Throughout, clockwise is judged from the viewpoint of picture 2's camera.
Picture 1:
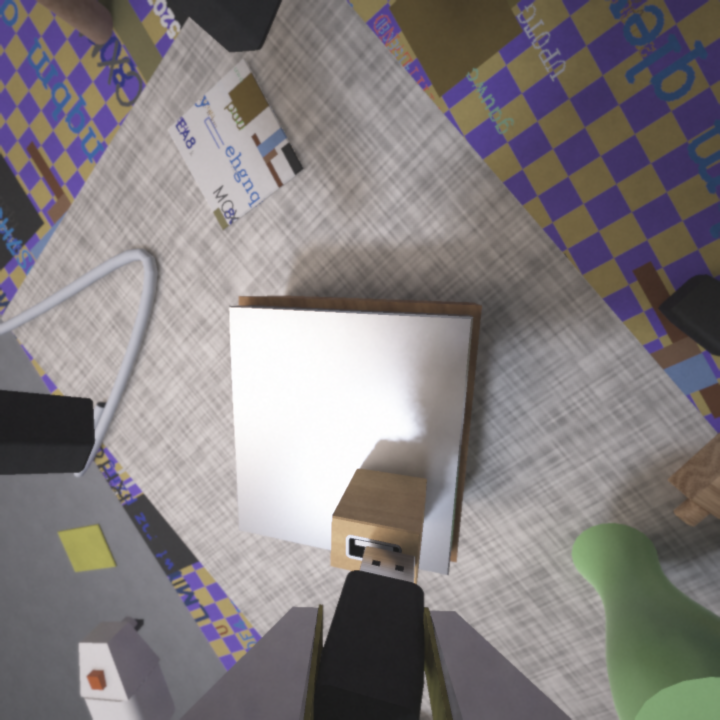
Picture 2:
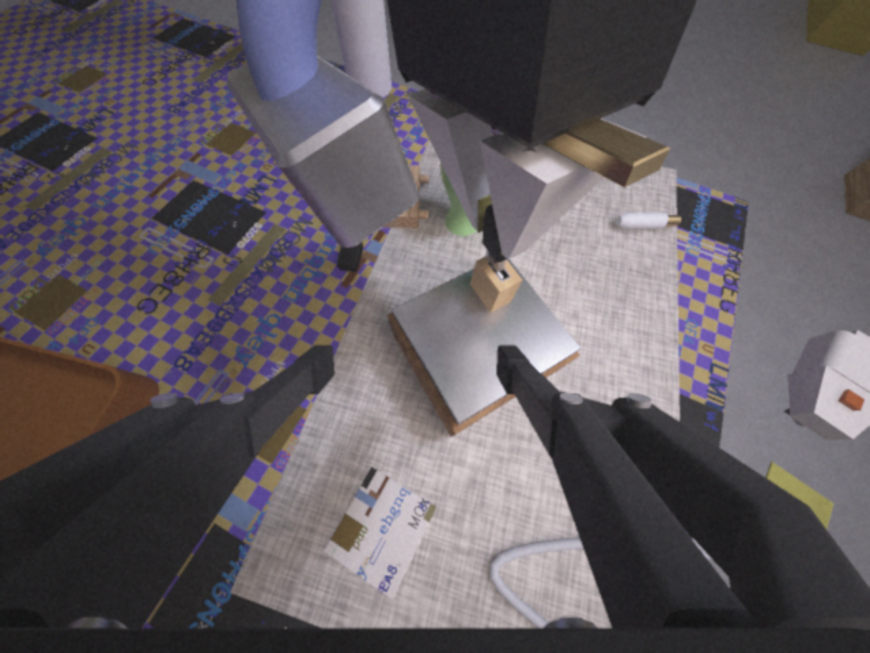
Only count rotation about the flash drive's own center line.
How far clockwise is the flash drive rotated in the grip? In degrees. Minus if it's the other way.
+4
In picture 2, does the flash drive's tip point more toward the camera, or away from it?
away
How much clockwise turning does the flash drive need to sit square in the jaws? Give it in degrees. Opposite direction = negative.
-4
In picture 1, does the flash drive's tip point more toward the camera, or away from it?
away
